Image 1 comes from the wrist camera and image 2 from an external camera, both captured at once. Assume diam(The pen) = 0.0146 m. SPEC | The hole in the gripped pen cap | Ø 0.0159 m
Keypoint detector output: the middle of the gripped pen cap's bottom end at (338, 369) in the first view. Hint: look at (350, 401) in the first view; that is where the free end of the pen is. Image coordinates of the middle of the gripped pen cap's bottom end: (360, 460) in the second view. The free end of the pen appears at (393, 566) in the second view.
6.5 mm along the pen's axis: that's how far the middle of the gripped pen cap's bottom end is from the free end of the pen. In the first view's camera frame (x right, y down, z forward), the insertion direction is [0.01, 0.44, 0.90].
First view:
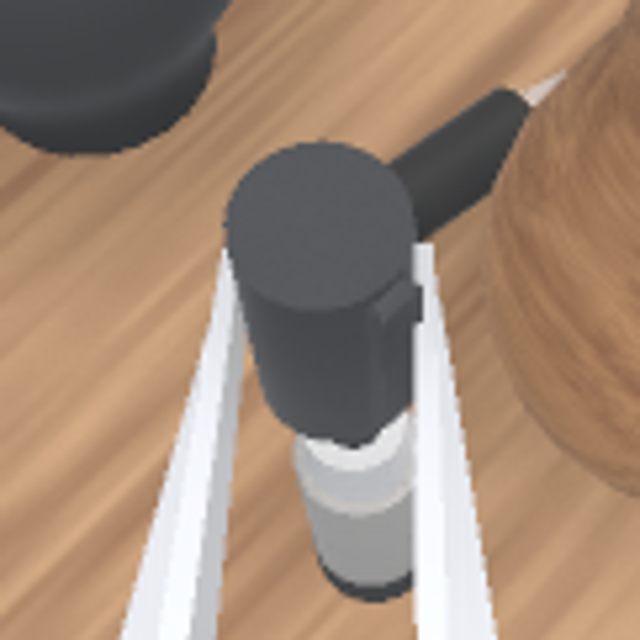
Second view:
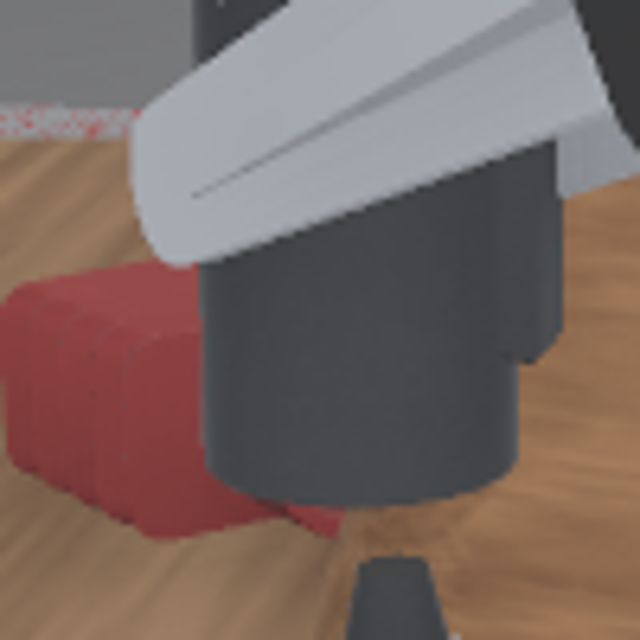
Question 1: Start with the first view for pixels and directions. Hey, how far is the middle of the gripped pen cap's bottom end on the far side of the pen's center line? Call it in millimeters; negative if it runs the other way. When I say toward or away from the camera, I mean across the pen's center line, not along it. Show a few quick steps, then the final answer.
The first view: leading end at (338, 369), pen at (350, 401)
The second view: leading end at (360, 460), pen at (393, 566)
Let g be the gap along the axis, d the offset away from the first view's camera, and s the offset to the right in the first view
s ≈ -0.9 mm
In the first view it looks 4.0 mm out along the axis: 0.4 g + 0.92 d = 4.0
In the second view it looks 6.4 mm out along the axis: 0.95 g + 0.25 d + 0.2 s = 6.4
Solving: g = 6.5 mm, d = 1.5 mm
Answer: +1.5
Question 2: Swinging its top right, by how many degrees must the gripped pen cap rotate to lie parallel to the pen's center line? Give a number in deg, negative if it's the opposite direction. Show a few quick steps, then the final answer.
Leading end at (338, 369)
30 mm back along its center line: (323, 256)
If it were straight, that would be at (317, 249)
The difference has a component of 4.9 px right
At about 9.78 px/mm, that's 4.9 / 9.78 = 0.5 mm
Its top leans asin(0.5 / 30) = 1° that way, so its leading end points left
Answer: -1
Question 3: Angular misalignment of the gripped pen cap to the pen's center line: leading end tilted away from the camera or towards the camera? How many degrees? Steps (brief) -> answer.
If it were straight, the gripped pen cap would be seen about 24° from end-on
It's seen about 23° from end-on
Its top leans 24 - 23 = 1° towards the camera, so its leading end points away from the camera
Answer: Away, 1°
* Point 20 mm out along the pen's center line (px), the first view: (339, 331)
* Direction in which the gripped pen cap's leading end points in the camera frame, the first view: [-0.01, 0.42, 0.91]
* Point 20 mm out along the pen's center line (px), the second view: (379, 242)
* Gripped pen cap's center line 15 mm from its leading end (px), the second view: (357, 216)
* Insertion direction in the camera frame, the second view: [0.05, 0.96, 0.27]
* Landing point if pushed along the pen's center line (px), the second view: (365, 564)
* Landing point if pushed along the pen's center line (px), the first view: (341, 390)
